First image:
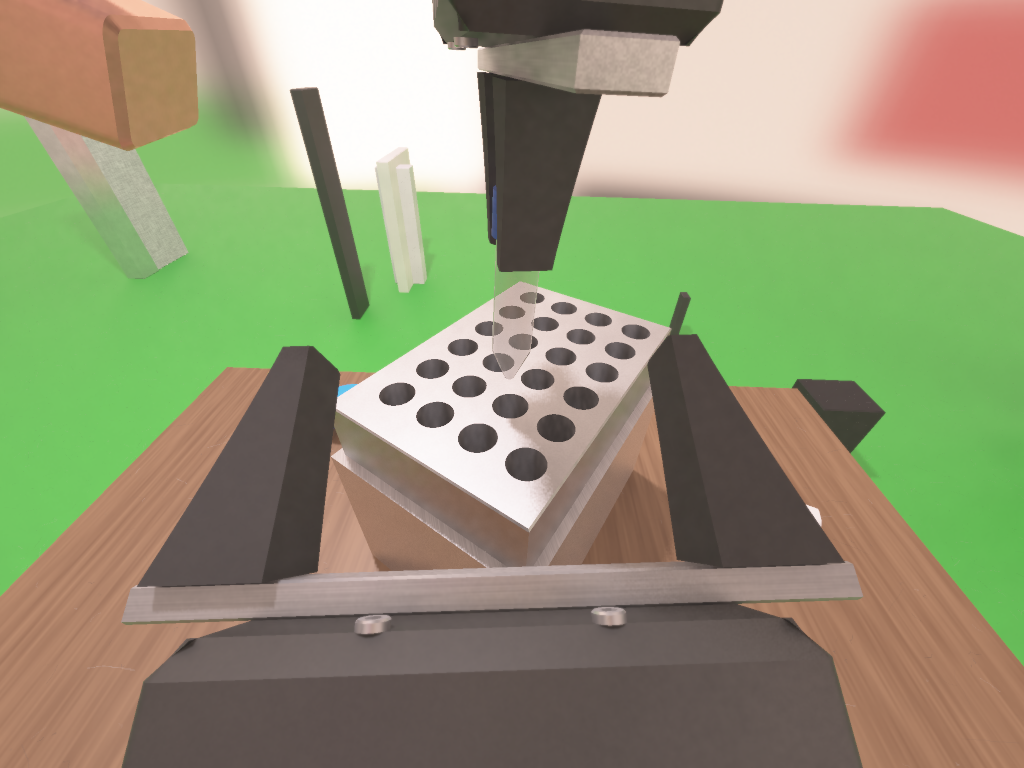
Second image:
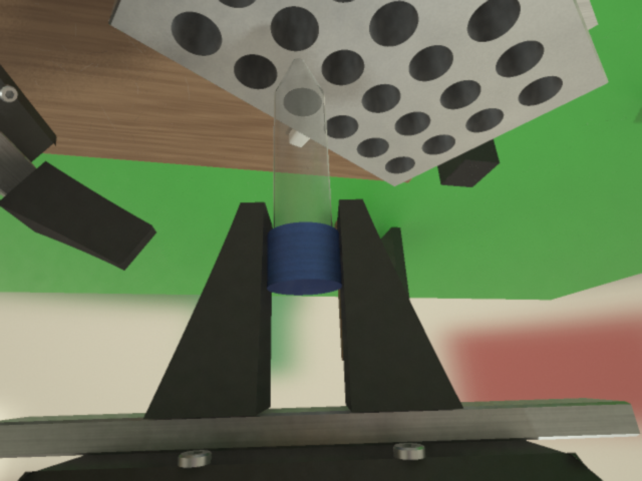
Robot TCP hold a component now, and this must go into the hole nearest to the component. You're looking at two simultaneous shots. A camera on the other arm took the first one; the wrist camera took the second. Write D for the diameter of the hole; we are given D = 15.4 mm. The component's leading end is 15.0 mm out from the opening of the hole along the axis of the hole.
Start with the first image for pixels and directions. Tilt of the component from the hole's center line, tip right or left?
Left
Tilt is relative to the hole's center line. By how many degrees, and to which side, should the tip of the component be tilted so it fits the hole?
3° to the right
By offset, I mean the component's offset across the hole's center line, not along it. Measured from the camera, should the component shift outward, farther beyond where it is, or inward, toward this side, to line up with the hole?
Inward
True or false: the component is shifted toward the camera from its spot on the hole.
False
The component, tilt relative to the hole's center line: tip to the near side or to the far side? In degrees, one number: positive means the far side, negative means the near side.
-1
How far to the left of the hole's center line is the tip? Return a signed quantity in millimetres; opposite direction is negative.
0.7
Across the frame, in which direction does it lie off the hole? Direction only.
left
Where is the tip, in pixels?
[509, 376]
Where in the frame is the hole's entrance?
[510, 405]
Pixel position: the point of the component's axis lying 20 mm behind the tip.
[512, 333]
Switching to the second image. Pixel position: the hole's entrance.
[294, 30]
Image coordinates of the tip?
[298, 63]
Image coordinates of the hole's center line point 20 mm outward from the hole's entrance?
[295, 77]
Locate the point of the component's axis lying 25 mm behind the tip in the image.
[300, 133]
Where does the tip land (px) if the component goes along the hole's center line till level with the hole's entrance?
[297, 28]
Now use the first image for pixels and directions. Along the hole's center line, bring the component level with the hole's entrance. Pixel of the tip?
[508, 404]
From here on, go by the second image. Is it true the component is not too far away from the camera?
Yes
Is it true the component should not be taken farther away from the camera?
No
